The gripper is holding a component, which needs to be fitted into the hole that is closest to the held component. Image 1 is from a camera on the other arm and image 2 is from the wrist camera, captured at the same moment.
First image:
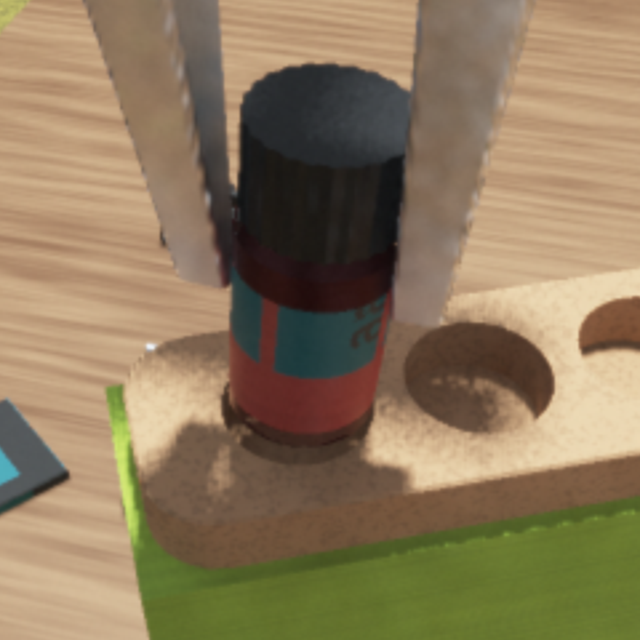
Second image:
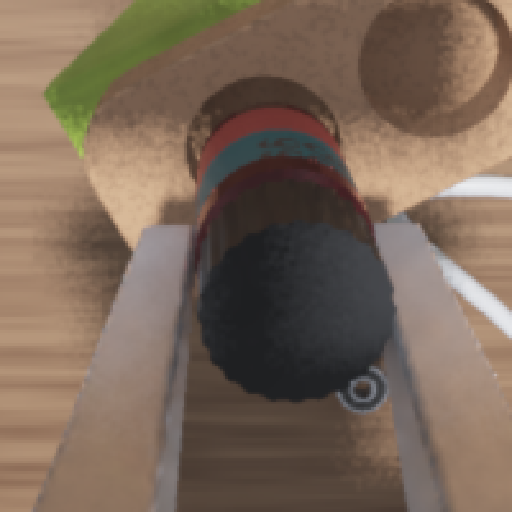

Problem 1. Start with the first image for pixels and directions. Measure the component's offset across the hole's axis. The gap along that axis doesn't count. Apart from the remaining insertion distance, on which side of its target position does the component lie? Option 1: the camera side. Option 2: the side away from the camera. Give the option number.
1

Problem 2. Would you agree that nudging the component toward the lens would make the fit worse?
Yes

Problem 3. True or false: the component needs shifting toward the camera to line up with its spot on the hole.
False

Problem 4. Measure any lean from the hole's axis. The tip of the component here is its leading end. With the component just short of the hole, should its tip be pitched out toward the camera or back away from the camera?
Back away from the camera

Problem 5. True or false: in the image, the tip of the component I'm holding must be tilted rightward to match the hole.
True

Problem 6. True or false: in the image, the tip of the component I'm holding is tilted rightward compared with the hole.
False

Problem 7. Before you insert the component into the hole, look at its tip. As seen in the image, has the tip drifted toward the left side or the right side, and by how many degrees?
The left side, 3 degrees
